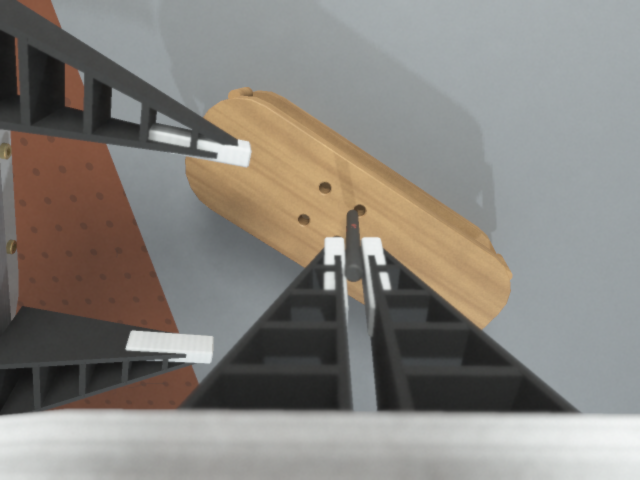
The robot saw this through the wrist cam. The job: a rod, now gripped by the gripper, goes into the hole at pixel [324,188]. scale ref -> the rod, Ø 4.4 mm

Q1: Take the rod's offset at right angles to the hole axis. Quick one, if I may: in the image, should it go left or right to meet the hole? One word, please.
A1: left

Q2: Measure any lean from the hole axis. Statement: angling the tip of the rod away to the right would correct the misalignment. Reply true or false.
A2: true

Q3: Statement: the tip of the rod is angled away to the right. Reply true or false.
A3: false

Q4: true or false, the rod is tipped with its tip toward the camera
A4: false

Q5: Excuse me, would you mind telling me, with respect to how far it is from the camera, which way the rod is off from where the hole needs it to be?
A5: Too far from the camera

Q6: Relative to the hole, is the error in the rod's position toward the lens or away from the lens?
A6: Away from the lens

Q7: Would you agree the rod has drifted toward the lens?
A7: No
